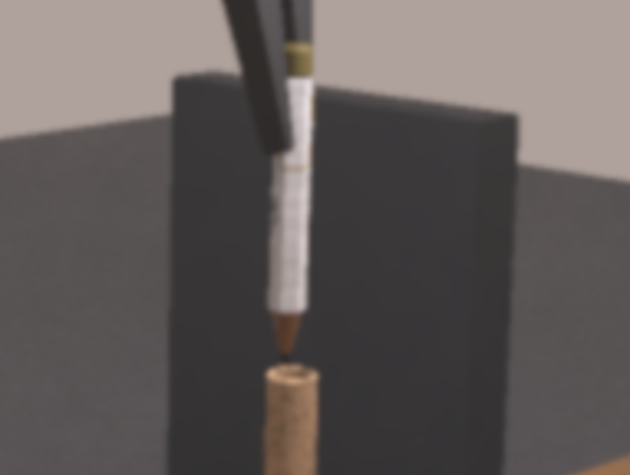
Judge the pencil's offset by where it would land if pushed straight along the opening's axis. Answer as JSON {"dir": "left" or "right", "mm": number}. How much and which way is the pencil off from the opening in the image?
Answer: {"dir": "left", "mm": 2.1}
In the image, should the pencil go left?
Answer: No
